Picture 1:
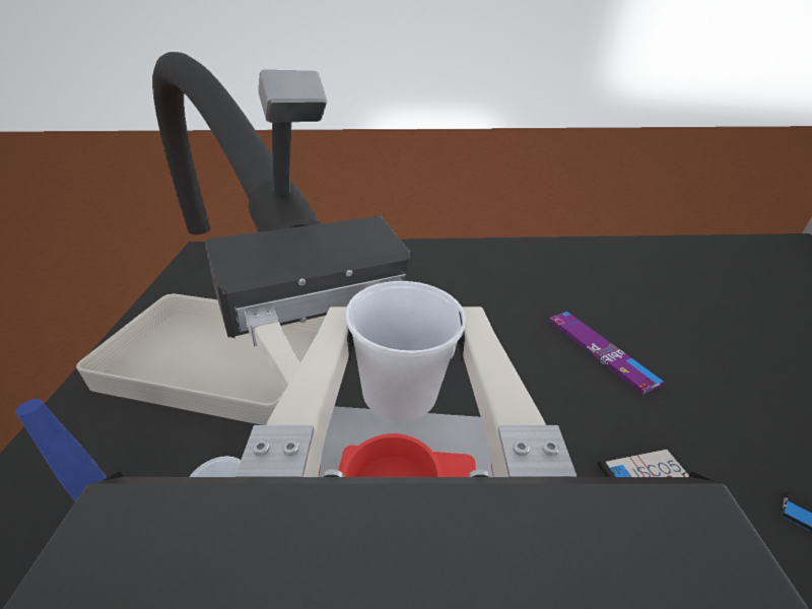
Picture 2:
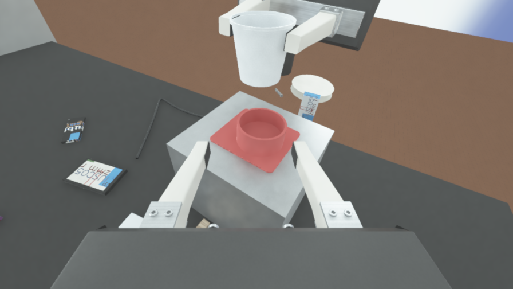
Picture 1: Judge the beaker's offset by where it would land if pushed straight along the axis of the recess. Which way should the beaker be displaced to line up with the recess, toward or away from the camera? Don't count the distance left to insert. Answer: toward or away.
toward

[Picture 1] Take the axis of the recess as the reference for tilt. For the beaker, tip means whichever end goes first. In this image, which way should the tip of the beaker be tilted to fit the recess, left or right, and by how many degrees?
Right, 4 degrees

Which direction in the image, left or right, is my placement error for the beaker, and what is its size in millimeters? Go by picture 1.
Right, 4.9 mm

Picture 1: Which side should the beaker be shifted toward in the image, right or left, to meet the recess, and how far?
Left, 4.9 mm
